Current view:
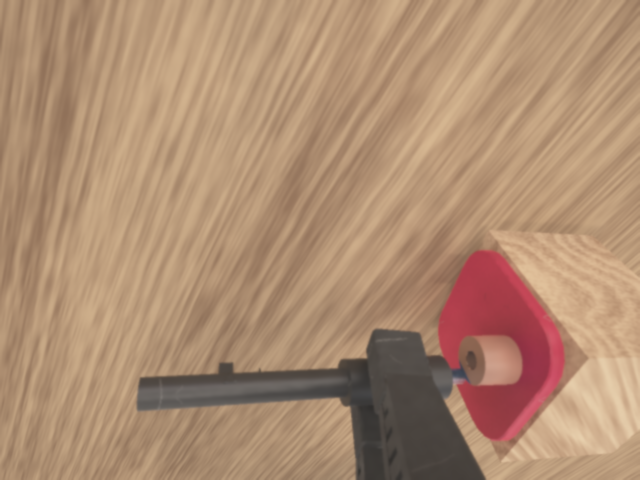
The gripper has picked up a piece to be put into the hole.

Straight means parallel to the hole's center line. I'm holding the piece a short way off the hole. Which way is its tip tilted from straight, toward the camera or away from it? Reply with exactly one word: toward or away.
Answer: away
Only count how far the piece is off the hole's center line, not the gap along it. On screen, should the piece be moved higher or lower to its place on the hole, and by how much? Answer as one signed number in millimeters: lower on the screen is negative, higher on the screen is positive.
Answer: +3.8 mm
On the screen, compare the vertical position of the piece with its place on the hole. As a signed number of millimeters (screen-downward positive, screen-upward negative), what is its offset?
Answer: +3.8 mm
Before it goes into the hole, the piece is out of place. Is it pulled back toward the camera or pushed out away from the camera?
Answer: Pushed out
